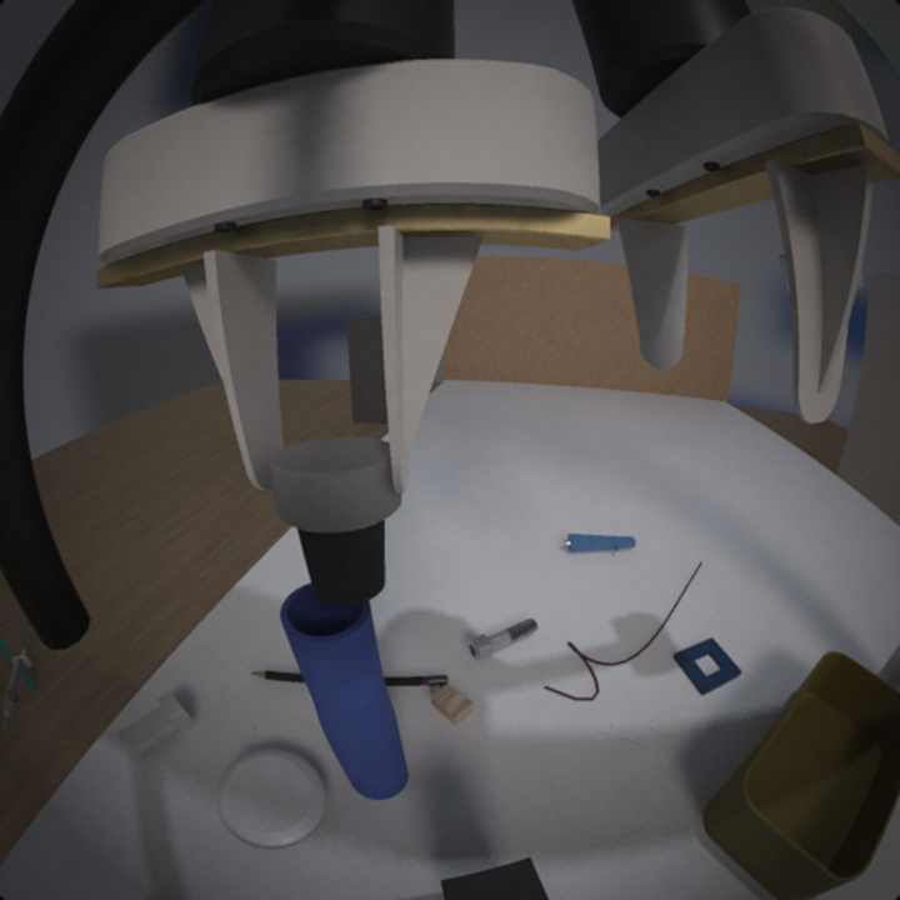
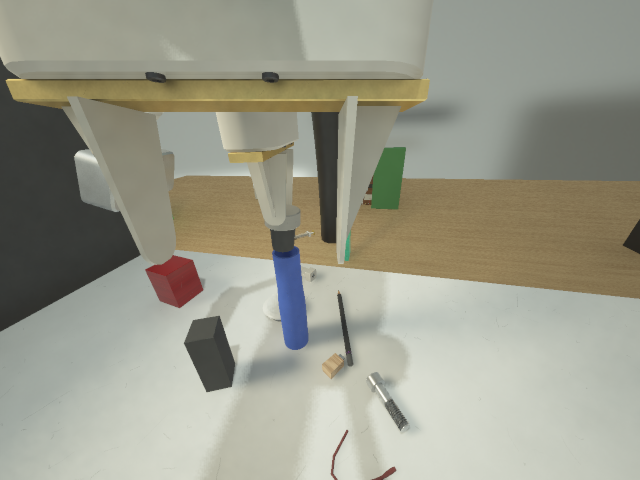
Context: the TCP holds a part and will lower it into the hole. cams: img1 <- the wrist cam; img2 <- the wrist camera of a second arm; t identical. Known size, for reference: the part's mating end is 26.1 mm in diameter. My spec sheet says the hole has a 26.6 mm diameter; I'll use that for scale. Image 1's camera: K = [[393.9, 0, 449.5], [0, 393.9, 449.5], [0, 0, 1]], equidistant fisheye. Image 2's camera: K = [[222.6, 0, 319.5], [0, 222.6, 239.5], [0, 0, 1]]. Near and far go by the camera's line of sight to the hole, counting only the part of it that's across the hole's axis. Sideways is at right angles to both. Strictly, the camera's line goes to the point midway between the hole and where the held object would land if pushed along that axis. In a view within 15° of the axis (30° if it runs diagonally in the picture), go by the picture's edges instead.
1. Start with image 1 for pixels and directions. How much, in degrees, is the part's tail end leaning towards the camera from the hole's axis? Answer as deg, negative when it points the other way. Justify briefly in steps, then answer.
If it were straight, the part would be seen about 51° from end-on
It's seen about 56° from end-on
Its tail end leans 56 - 51 = 5° farther from the camera, so its tip points closer to the camera
Final answer: -5
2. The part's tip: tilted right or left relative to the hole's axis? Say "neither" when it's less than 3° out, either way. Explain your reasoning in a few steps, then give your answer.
Tip at x=348, y=582
30 mm back along its center line: x=337, y=495
If it were straight, that would be at x=335, y=499
The difference has a component of 3.9 px right
At about 3.51 px/mm, that's 3.9 / 3.51 = 1.1 mm
Its tail end leans asin(1.1 / 30) = 2° that way, so its tip points left
Final answer: neither
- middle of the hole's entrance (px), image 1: x=324, y=608
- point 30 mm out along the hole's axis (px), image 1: x=307, y=534
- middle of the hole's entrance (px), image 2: x=285, y=251
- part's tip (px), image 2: x=283, y=246
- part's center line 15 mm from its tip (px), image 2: x=282, y=234
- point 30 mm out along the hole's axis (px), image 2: x=282, y=227
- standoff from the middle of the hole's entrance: 12.0 mm
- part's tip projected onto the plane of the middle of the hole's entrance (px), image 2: x=284, y=256
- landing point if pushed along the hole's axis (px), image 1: x=354, y=609
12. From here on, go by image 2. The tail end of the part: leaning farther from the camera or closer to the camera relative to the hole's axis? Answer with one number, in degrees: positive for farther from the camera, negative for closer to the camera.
-1
